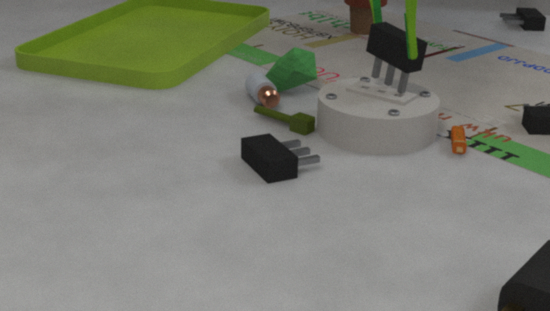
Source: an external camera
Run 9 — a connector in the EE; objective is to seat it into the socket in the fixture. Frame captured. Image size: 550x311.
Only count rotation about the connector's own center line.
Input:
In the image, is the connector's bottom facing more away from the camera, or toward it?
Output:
away
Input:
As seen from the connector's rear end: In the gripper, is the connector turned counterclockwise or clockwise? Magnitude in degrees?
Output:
17° counterclockwise
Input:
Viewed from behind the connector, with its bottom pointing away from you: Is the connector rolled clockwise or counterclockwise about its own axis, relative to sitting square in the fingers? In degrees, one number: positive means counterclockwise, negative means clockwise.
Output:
17
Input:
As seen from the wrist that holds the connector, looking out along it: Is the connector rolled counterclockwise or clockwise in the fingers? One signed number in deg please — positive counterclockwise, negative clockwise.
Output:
17
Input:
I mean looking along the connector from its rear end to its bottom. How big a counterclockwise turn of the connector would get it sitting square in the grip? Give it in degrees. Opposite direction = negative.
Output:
-17
